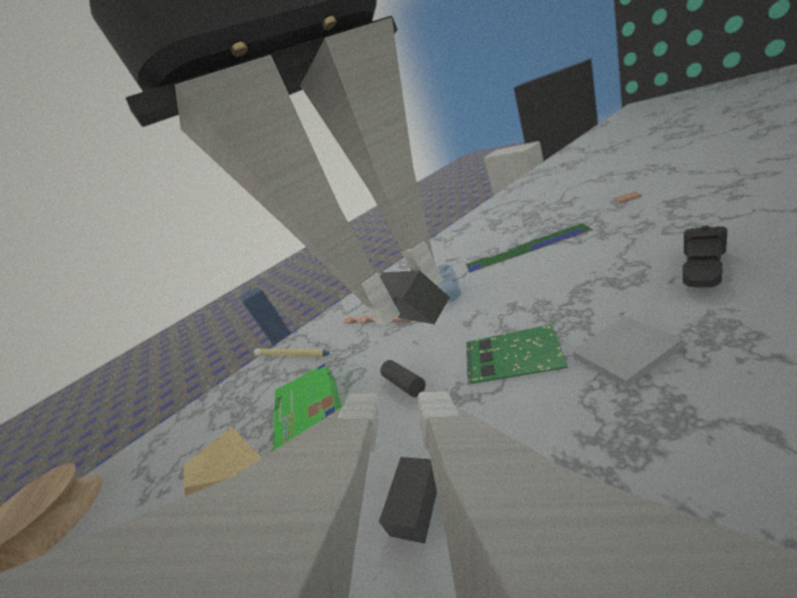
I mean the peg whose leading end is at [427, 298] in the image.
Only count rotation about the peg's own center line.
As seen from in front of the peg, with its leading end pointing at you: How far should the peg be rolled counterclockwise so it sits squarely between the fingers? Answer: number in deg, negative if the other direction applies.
-22
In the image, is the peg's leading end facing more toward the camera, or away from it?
toward
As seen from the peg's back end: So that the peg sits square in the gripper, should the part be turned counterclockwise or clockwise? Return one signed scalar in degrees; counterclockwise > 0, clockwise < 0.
+22
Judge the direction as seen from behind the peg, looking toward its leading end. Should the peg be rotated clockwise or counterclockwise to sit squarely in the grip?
counterclockwise
